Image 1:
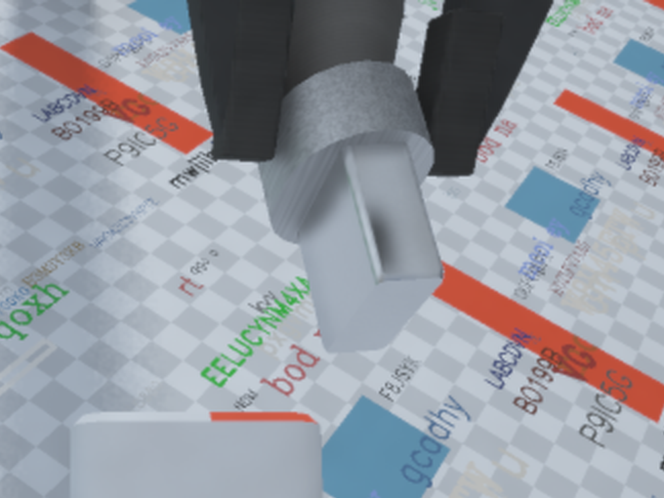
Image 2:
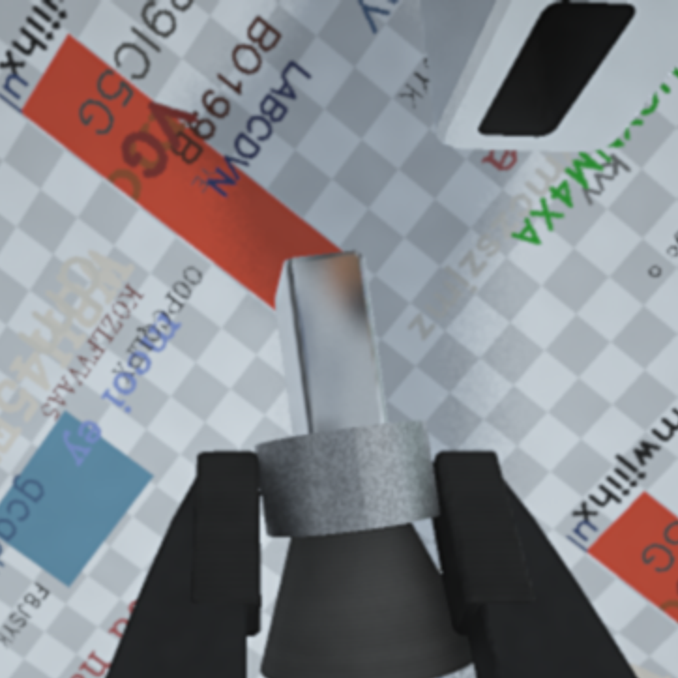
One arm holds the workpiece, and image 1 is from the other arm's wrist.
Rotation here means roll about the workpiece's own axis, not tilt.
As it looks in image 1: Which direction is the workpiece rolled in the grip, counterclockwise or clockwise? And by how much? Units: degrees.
1° counterclockwise
